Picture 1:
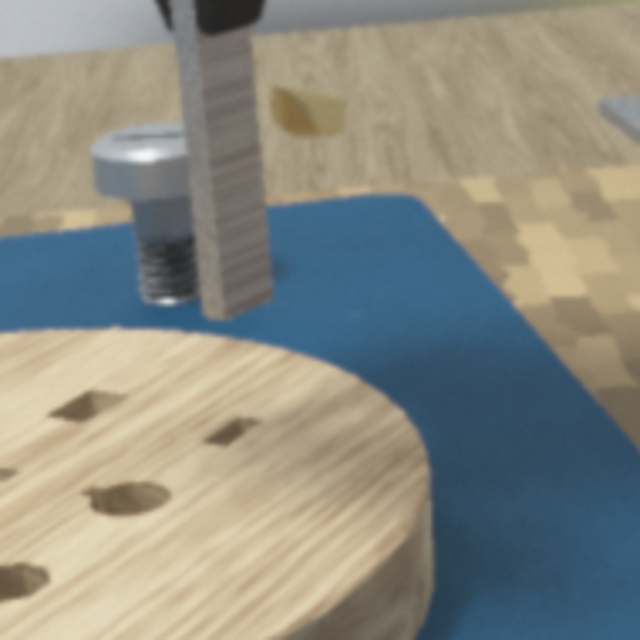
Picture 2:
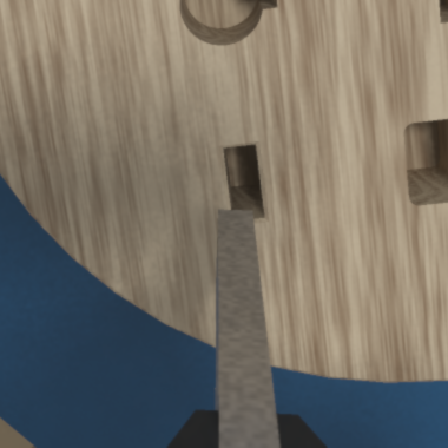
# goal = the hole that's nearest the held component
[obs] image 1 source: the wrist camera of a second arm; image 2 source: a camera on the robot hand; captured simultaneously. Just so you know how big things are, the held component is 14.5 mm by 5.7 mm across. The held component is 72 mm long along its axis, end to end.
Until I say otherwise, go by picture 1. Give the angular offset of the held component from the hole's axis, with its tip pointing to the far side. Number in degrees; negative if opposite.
0
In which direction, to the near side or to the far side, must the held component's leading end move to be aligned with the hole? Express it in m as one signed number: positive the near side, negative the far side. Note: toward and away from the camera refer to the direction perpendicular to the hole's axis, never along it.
0.0003
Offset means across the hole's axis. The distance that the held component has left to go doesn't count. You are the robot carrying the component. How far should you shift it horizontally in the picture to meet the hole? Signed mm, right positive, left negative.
-3.7 mm
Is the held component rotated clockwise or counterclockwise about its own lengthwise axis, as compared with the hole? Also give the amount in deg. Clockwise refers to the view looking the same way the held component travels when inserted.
clockwise, 9°
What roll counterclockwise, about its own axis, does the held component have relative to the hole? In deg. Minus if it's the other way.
-9
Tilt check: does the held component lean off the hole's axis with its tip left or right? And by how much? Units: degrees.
0°
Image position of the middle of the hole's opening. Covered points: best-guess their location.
(232, 428)
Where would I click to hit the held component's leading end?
(238, 308)
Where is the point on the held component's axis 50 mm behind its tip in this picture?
(214, 48)
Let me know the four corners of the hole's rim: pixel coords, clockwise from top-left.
(198, 440), (238, 413), (265, 417), (225, 445)
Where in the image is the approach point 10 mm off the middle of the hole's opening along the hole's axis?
(227, 382)
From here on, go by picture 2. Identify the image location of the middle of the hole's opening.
(244, 184)
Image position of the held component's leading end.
(233, 250)
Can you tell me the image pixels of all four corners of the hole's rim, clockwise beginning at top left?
(223, 149), (256, 145), (265, 219), (232, 222)
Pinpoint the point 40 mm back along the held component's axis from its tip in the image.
(240, 388)
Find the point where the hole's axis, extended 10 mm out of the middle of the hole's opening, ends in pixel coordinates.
(246, 202)
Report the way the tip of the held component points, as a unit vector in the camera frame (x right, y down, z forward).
[0.06, -0.23, 0.97]
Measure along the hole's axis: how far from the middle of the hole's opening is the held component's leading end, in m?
0.0250 m
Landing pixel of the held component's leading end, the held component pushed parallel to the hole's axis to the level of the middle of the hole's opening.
(231, 197)
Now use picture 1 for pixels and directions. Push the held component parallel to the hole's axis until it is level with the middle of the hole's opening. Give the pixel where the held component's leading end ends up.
(250, 426)
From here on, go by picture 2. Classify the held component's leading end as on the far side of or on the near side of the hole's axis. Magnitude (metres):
far side, 0.0025 m
